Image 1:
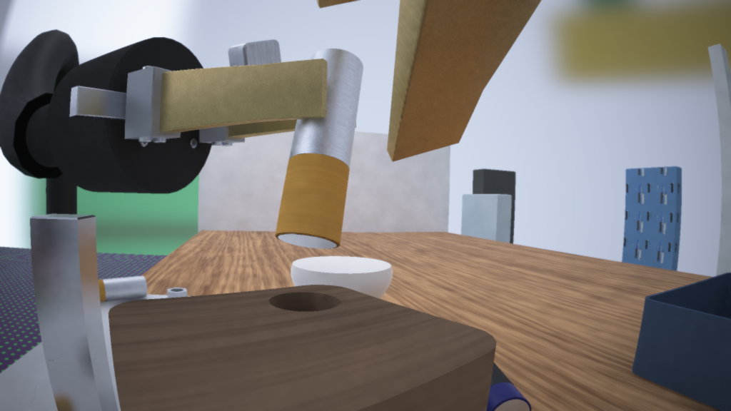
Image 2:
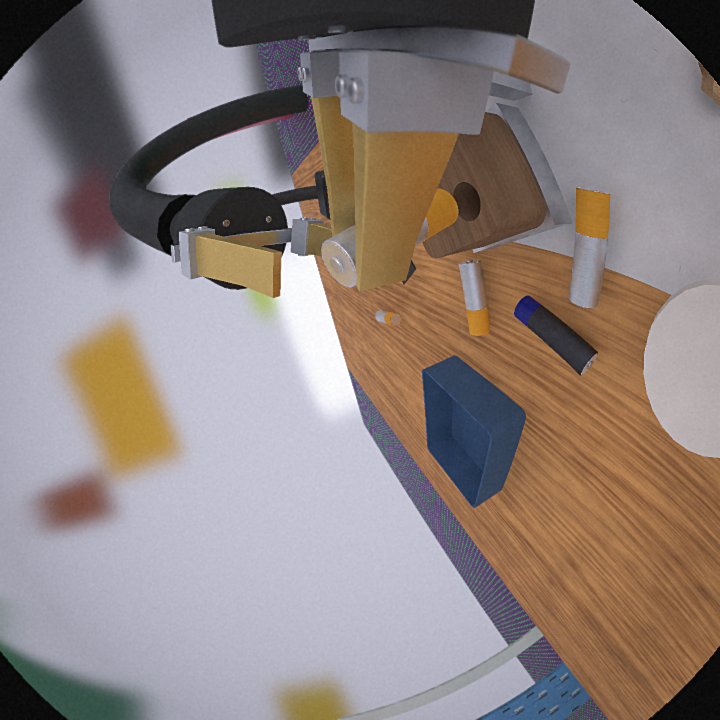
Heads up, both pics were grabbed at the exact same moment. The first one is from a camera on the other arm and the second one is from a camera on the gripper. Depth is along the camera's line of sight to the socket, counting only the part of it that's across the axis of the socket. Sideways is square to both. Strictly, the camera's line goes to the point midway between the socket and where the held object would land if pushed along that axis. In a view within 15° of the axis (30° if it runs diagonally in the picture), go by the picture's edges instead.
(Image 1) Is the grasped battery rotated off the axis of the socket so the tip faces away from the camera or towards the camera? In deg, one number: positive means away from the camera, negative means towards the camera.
-18
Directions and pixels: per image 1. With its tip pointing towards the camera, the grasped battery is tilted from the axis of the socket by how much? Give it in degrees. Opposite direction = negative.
18
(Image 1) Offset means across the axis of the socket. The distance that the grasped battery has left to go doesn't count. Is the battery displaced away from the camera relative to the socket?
Yes
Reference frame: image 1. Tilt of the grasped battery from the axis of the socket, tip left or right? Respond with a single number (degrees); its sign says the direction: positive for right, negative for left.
-7
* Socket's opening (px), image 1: (304, 301)
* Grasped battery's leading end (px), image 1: (307, 241)
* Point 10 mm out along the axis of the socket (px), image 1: (304, 270)
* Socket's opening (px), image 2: (466, 201)
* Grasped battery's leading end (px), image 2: (441, 207)
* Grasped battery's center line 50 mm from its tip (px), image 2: (374, 242)
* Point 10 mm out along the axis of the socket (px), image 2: (452, 203)
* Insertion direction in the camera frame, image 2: [0.91, -0.37, 0.19]
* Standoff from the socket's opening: 19 mm
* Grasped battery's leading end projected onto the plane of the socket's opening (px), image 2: (468, 203)
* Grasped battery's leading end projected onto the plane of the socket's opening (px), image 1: (306, 299)
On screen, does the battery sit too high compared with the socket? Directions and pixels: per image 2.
No
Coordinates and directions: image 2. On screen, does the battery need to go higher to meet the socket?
Yes
